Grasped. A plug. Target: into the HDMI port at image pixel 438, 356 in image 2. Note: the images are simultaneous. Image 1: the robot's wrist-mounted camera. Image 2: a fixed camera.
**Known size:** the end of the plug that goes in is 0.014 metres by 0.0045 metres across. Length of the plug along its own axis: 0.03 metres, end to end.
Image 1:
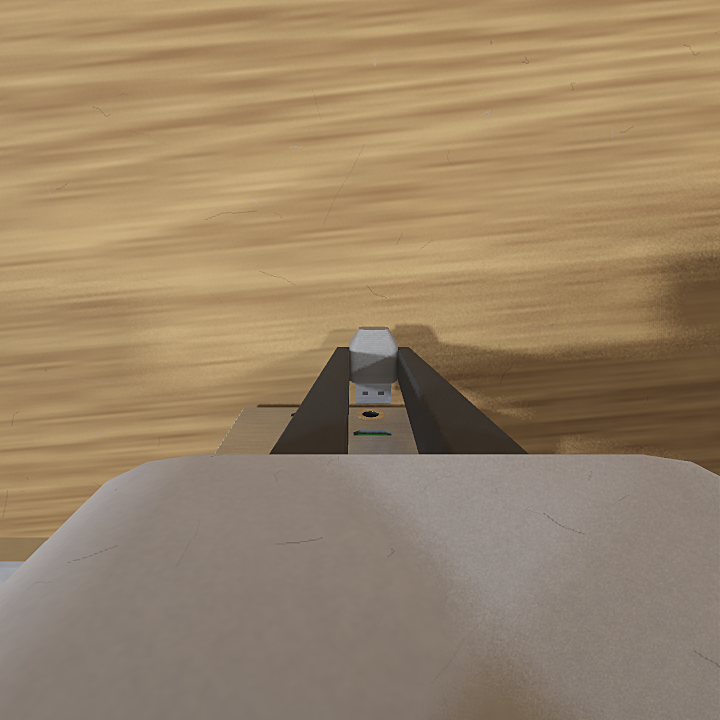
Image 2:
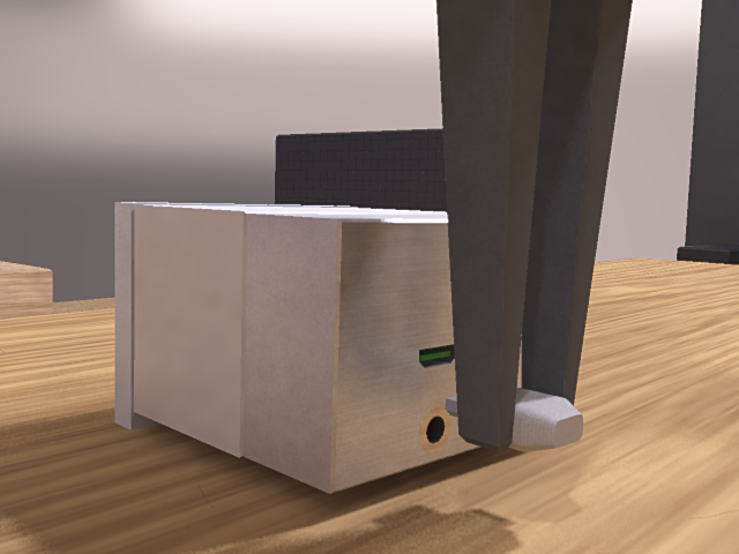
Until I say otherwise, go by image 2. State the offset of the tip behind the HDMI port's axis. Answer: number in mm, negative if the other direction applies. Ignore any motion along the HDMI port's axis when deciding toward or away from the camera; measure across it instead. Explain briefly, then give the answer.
Image 2: tip at x=463, y=403, HDMI port at x=438, y=356
Image 1: tip at x=372, y=401, HDMI port at x=372, y=432
Let g be the gap along the axis, d the offset away from image 2's camera, and s the offset downward in image 2
s ≈ 9.8 mm
In image 2 it looks 8.2 mm out along the axis: 0.77 g + 0.64 d - 0.02 s = 8.2
In image 1 it looks 0.0 mm across the axis (right is positive): -0.97 d + 0.23 s = 0.0
Solving: g = 9.0 mm, d = 2.3 mm
Final answer: 2.3
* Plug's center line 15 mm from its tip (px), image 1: x=373, y=365
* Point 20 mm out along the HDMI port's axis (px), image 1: x=373, y=382
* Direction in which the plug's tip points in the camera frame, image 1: [0.00, 0.97, 0.26]
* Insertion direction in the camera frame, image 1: [0.00, 0.97, 0.26]
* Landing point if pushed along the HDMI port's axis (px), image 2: x=435, y=395
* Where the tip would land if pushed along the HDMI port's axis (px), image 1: x=372, y=422
